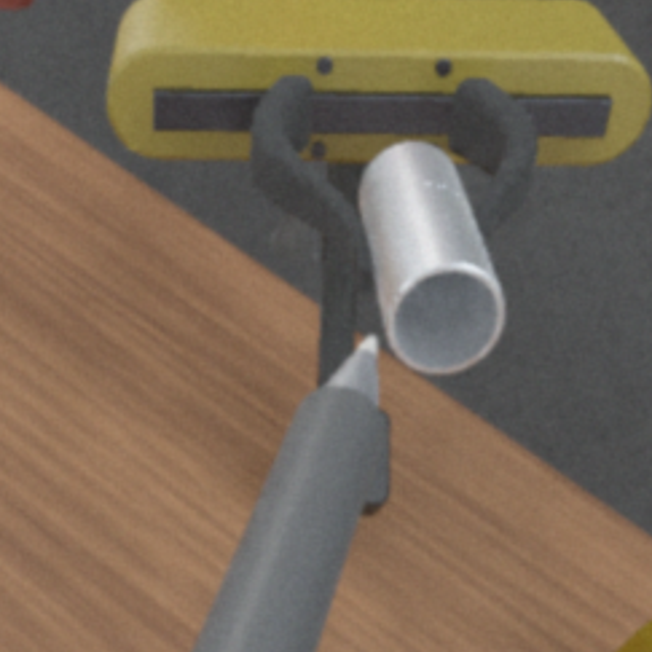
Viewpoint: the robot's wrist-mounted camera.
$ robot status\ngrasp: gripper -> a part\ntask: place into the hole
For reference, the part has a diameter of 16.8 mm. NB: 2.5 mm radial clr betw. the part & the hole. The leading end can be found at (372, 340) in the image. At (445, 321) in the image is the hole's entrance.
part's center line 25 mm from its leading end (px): (350, 398)
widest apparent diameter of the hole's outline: 109 px
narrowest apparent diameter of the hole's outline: 93 px
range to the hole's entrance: 27.3 cm
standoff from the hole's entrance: 10 mm
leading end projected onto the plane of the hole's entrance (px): (367, 317)
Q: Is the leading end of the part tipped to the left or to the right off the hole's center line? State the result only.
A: right
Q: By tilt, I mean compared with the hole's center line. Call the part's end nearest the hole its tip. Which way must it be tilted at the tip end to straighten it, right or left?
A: left
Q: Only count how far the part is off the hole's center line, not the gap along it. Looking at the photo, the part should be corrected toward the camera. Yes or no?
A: No
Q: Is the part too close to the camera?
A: Yes.
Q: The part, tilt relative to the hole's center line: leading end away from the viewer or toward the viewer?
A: away
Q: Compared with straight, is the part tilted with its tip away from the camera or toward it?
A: It's tilted with its tip away from the camera.
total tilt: 15°
